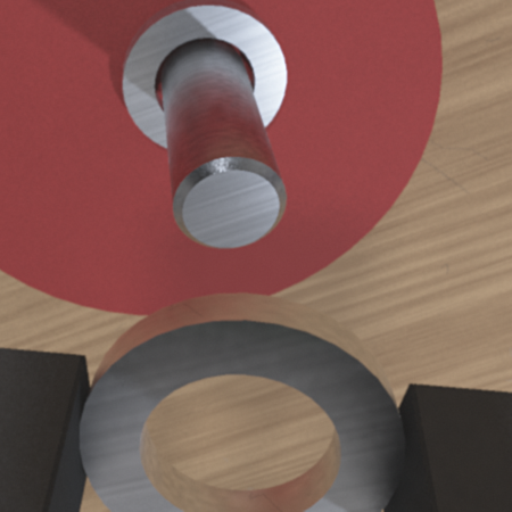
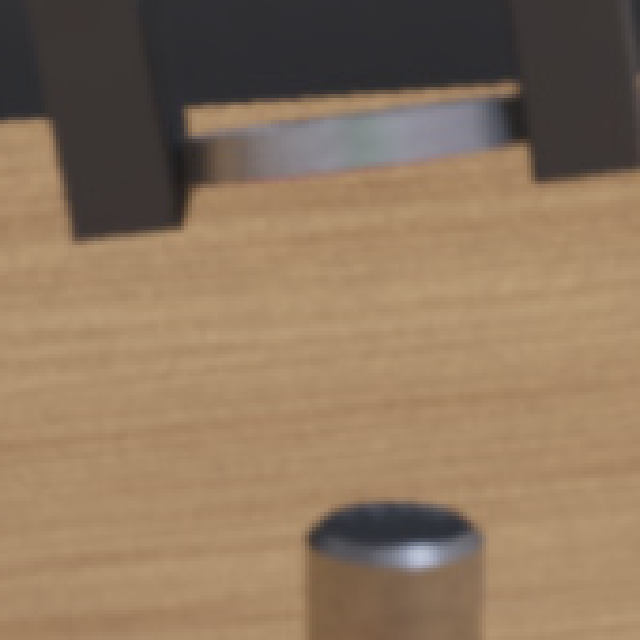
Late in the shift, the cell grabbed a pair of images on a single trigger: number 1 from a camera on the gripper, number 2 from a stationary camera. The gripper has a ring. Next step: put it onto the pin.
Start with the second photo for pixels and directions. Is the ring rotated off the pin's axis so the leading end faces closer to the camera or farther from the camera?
Closer
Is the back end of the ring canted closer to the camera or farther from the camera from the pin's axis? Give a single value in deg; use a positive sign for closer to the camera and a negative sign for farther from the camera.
-13
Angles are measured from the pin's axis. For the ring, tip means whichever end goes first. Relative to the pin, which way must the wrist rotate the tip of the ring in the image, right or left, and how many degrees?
Left, 8 degrees
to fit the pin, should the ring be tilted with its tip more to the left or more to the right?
left
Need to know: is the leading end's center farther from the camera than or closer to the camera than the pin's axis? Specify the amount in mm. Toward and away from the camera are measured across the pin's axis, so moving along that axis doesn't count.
Closer, 1 mm
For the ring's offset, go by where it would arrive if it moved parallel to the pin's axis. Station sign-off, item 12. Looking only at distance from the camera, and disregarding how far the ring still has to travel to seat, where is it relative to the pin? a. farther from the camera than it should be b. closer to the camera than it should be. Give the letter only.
b
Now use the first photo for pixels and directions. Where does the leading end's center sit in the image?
(239, 421)
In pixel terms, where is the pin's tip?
(231, 210)
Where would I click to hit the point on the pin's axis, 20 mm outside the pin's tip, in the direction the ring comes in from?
(246, 286)
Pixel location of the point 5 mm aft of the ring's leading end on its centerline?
(239, 450)
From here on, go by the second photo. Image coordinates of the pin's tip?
(395, 524)
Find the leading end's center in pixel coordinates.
(360, 166)
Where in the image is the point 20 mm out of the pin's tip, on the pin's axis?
(396, 360)
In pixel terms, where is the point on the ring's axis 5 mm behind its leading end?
(354, 122)
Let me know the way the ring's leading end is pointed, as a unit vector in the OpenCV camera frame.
[0.13, 0.99, 0.09]
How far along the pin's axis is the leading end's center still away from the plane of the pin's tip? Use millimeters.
44 mm
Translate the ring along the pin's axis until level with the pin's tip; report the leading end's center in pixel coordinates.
(357, 527)
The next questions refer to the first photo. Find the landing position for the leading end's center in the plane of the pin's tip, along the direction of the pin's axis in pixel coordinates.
(207, 218)
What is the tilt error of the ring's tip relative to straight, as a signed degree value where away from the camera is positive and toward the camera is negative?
+14°
